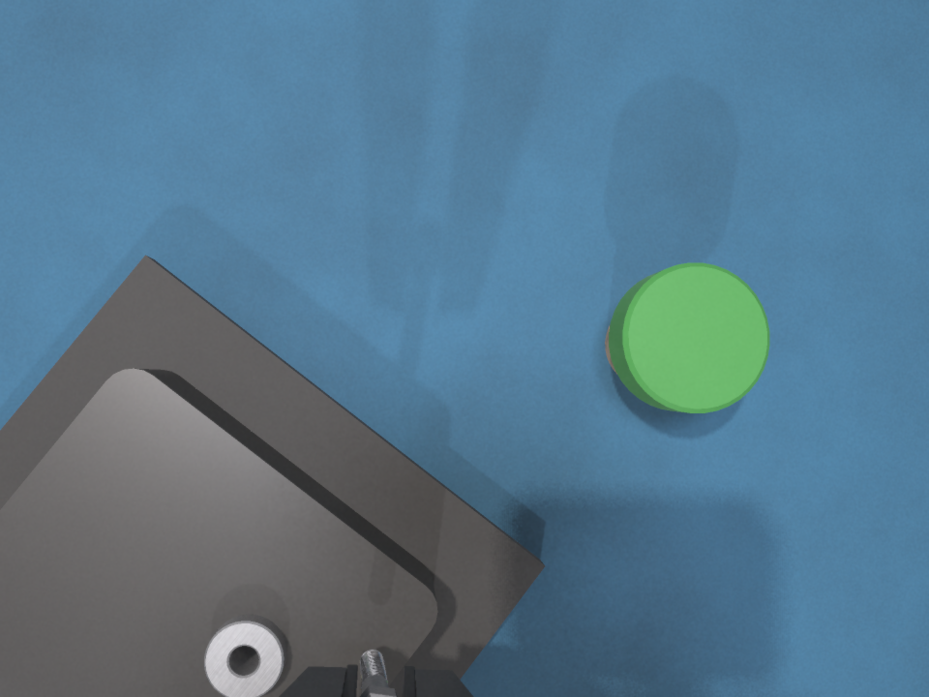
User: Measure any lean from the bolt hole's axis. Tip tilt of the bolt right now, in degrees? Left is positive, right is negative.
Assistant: +4°
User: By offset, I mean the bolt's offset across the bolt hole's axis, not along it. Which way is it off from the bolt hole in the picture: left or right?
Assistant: Right
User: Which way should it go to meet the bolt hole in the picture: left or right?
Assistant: Left
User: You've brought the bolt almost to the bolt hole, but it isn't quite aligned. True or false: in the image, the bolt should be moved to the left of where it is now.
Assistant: True
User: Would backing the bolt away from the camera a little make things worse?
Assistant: No
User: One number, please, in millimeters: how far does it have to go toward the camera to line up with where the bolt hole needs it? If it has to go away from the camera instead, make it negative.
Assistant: -8.3 mm
